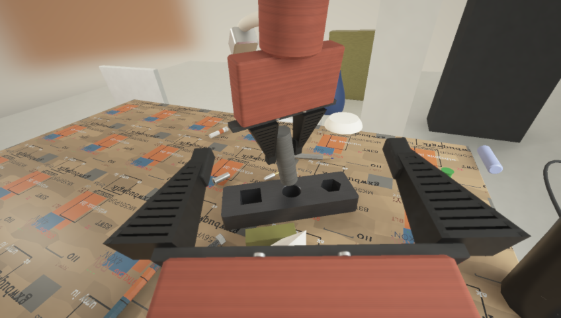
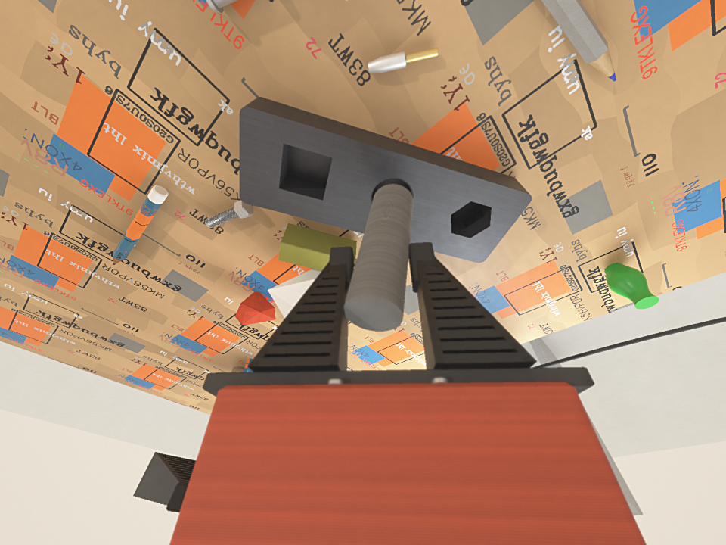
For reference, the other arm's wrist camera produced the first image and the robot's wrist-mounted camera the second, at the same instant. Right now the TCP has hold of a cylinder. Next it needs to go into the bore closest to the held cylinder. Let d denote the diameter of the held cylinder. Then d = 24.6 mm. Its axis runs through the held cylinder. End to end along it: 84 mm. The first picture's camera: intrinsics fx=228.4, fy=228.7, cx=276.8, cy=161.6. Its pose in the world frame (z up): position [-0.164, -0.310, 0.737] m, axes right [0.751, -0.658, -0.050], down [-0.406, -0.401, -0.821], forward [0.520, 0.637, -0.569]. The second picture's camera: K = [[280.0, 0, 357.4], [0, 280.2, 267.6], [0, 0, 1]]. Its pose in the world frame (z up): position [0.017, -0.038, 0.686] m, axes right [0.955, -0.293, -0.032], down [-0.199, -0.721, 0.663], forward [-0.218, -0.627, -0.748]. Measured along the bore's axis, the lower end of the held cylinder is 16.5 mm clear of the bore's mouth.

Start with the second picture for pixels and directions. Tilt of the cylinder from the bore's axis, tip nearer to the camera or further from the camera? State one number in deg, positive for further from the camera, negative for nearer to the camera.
-3

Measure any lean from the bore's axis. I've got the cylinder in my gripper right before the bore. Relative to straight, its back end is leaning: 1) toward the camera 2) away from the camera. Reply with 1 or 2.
2

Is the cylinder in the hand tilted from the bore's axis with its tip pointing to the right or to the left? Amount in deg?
Right, 9 degrees

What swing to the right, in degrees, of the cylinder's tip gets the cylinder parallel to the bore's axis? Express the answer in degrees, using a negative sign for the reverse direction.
-9

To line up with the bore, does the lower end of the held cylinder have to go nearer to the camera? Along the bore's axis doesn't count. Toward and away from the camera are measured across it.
No

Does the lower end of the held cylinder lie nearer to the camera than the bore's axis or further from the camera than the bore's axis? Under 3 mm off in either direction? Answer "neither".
Nearer

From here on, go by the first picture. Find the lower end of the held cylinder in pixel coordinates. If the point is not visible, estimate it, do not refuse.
(289, 179)

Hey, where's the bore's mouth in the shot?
(291, 190)

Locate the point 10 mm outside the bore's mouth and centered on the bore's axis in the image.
(291, 185)

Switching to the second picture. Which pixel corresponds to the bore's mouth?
(391, 198)

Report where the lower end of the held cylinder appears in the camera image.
(393, 202)

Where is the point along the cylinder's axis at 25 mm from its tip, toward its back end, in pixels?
(388, 227)

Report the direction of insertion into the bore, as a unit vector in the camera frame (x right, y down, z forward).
[0.03, -0.66, 0.75]

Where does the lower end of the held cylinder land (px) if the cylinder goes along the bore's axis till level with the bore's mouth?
(391, 190)

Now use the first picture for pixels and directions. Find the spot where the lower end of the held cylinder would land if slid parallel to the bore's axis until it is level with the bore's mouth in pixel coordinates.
(289, 188)
